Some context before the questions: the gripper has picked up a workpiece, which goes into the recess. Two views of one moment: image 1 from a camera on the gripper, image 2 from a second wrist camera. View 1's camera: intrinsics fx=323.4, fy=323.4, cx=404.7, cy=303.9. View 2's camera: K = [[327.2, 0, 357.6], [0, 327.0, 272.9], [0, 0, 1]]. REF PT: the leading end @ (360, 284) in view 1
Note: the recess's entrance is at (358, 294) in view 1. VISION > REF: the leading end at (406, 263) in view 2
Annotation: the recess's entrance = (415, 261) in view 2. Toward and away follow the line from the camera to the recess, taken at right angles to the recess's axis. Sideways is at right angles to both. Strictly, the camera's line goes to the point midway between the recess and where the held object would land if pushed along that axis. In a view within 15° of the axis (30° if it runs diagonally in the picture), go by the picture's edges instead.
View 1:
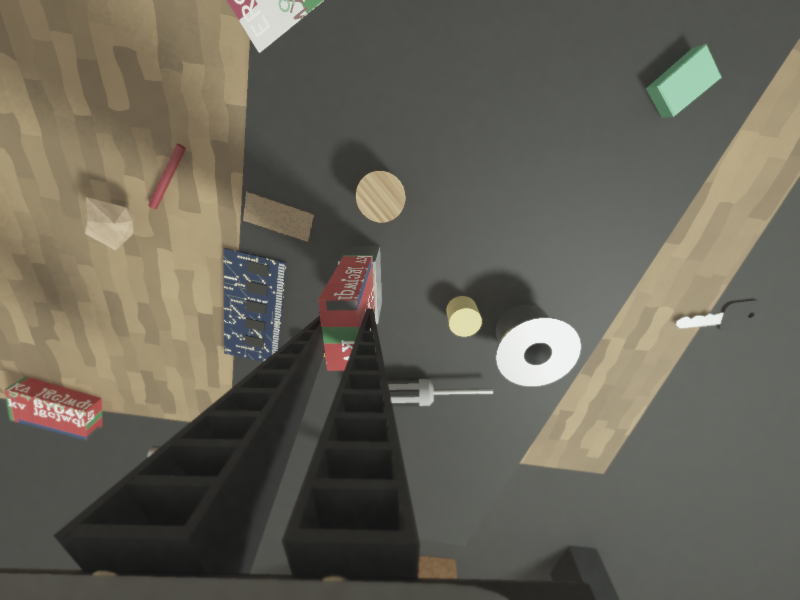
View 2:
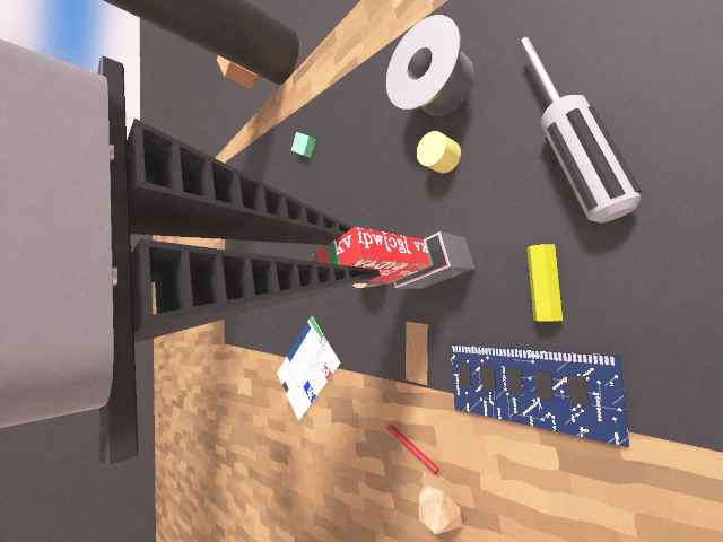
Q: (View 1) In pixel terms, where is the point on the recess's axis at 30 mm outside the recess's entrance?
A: (349, 320)

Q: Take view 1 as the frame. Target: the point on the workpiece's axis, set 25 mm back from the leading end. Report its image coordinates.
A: (353, 304)

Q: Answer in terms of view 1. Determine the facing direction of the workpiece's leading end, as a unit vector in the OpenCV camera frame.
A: [0.01, -0.44, 0.90]

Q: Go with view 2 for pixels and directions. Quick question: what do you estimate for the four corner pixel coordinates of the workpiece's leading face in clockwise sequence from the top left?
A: (383, 261), (426, 240), (433, 265), (388, 284)

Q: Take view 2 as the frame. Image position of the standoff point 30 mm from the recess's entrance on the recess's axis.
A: (381, 258)

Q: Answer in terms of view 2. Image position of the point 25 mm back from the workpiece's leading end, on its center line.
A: (377, 260)

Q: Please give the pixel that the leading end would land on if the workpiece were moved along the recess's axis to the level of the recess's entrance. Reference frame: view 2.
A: (406, 263)

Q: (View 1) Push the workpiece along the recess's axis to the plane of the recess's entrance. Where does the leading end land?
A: (360, 283)

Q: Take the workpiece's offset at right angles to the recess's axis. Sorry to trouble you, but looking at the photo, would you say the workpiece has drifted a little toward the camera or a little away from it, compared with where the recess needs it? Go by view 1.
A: toward

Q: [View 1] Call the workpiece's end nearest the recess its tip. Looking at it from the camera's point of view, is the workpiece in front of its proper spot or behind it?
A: front

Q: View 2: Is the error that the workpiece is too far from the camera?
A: Yes

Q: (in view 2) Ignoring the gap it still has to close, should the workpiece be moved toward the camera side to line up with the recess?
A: Yes

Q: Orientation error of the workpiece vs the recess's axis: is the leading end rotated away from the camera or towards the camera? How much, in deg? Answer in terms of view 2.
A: 0°

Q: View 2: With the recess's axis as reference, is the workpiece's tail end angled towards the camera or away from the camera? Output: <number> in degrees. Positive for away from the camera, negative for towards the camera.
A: 0
